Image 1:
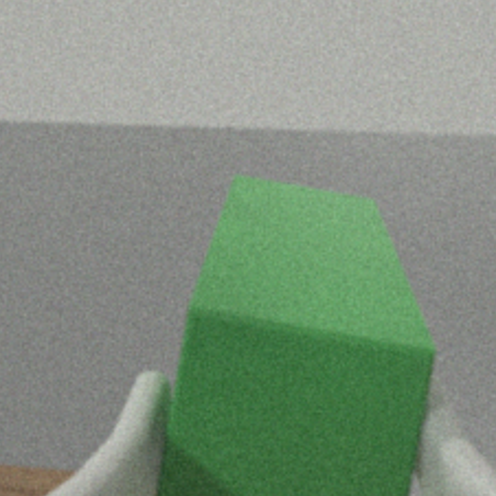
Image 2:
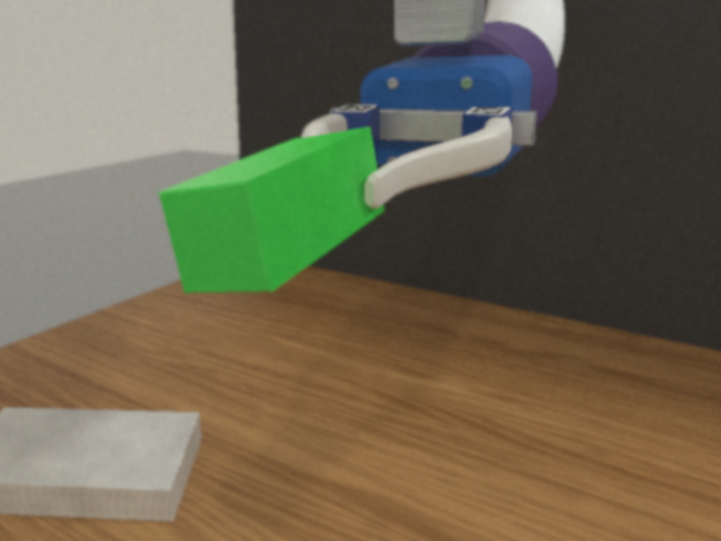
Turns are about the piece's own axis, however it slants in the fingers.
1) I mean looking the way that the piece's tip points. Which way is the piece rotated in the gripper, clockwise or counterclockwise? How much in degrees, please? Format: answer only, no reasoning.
clockwise, 10°
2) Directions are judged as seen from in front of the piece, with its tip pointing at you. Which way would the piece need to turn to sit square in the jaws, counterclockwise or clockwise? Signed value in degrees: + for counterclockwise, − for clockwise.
-10
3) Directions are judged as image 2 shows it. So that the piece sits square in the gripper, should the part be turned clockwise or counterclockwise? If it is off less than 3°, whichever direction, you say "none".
clockwise
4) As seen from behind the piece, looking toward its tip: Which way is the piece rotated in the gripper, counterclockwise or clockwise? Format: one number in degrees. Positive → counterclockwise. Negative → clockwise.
-10
